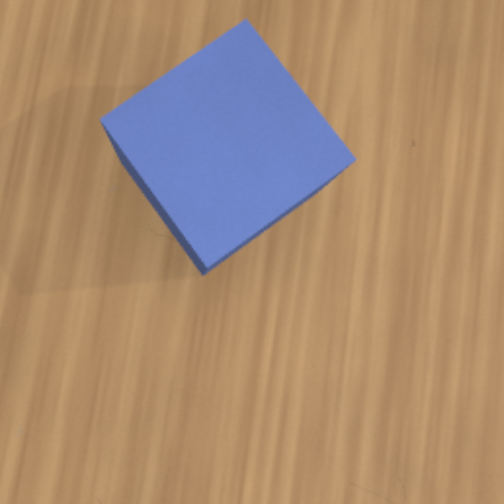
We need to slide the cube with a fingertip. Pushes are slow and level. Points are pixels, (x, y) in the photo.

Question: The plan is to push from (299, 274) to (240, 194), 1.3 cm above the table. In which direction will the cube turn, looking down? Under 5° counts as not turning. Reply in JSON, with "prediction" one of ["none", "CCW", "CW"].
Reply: {"prediction": "none"}
